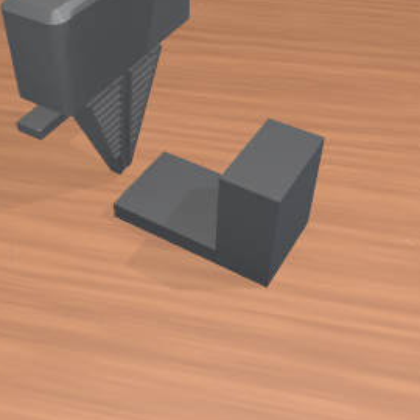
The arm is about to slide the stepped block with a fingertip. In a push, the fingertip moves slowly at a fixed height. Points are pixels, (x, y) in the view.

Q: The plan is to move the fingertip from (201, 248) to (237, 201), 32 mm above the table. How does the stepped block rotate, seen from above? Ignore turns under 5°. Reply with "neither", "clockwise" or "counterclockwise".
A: neither
